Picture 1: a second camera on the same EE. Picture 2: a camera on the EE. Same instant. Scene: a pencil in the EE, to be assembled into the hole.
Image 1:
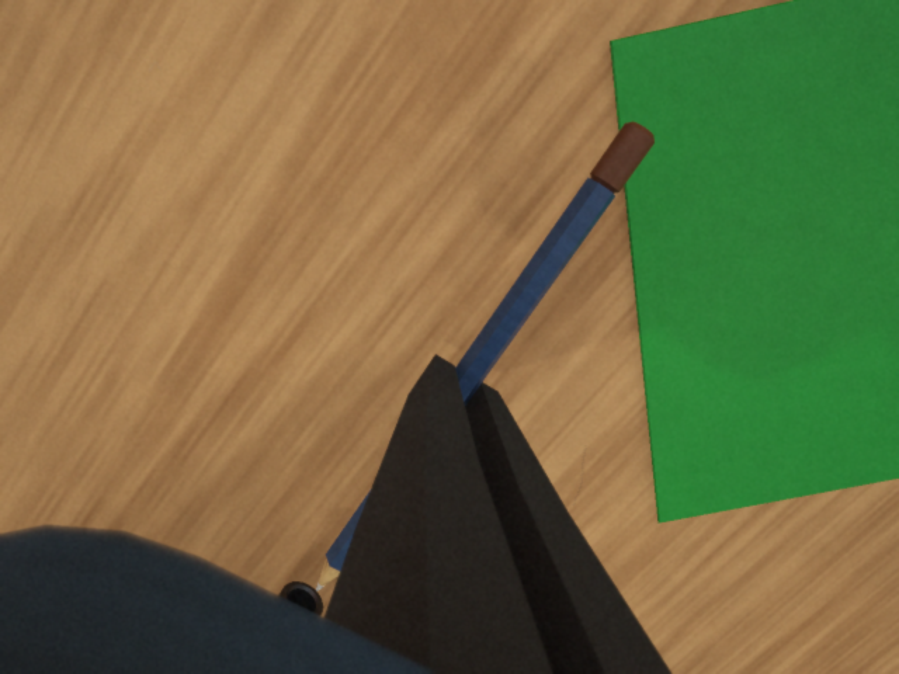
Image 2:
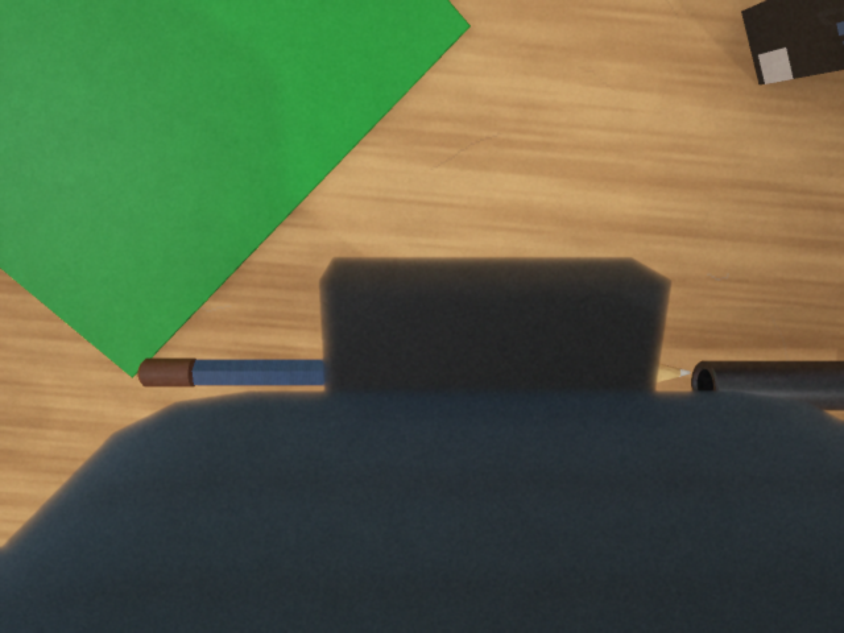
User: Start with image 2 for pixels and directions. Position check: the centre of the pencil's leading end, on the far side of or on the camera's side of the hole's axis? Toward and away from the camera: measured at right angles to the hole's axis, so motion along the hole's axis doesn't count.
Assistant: Far side
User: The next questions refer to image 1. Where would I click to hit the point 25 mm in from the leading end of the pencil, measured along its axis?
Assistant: (364,522)
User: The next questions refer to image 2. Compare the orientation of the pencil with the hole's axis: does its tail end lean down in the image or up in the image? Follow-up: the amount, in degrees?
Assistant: 0°
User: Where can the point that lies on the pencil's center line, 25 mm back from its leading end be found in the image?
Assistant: (591,372)
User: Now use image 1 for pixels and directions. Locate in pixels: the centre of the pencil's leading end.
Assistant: (317,589)
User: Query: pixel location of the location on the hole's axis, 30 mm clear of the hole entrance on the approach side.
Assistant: (360,518)
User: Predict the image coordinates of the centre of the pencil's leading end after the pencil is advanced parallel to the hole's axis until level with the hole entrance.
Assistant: (313,595)
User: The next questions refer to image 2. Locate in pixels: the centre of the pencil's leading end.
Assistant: (689,372)
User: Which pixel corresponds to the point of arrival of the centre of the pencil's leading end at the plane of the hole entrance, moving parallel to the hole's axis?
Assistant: (698,372)
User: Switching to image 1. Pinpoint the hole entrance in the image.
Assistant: (303,600)
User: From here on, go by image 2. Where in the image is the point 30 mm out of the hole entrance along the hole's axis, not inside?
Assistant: (582,385)
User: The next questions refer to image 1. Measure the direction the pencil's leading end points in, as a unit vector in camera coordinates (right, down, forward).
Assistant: [-0.54, 0.80, 0.25]
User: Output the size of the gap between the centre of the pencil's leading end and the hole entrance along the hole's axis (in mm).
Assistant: 2
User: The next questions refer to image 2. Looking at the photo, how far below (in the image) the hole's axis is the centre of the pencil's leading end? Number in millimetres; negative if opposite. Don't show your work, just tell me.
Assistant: -3
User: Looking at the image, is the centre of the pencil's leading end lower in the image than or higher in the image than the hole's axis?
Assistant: Higher
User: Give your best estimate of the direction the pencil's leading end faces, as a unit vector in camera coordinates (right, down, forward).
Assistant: [1.00, 0.00, 0.00]
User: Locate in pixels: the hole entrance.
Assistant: (702,385)
